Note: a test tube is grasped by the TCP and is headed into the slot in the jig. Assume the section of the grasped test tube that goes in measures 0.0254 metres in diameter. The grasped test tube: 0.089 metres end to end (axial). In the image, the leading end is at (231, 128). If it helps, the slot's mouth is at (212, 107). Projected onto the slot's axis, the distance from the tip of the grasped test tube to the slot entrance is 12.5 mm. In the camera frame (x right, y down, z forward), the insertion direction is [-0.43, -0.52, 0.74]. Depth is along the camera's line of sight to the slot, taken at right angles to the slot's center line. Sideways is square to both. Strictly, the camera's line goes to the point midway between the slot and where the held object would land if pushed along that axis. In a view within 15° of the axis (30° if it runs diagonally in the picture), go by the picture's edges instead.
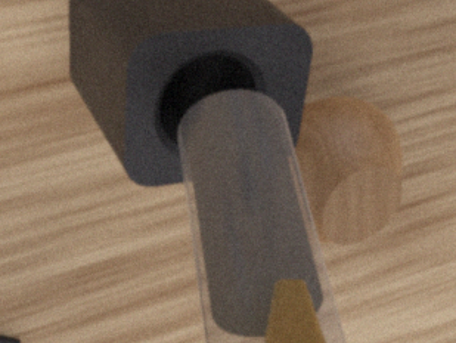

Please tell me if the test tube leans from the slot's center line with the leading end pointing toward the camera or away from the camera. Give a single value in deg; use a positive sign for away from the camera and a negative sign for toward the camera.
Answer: -2

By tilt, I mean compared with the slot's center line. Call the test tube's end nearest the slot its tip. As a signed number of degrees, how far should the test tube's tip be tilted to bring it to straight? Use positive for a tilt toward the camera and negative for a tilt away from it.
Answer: -2°

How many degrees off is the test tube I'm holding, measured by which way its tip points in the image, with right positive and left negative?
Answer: 20°

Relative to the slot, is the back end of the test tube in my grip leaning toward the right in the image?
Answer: No

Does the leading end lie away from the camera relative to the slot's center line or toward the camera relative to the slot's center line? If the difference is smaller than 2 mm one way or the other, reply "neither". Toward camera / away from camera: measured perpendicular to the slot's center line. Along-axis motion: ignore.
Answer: neither

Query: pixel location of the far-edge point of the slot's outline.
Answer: (238, 138)

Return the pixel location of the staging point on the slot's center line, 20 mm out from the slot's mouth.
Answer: (246, 147)

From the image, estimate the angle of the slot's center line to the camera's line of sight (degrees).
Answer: 36

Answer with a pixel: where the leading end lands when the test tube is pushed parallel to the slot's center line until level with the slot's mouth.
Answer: (210, 104)
